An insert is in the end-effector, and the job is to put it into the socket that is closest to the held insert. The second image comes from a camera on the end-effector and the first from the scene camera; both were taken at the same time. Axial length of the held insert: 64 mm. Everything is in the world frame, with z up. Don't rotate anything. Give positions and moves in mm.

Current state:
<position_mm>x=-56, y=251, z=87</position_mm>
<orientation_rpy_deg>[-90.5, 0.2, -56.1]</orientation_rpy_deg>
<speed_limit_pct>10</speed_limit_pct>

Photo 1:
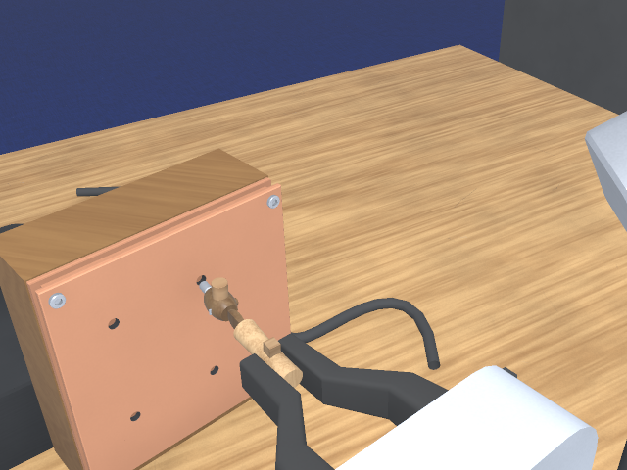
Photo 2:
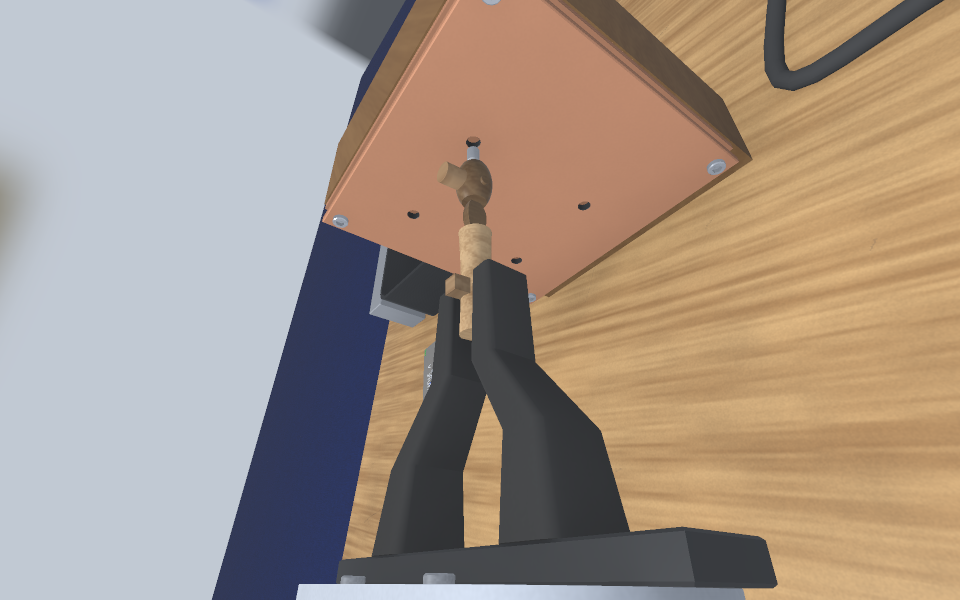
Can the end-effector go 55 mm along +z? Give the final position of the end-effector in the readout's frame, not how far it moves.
x=-56, y=251, z=142
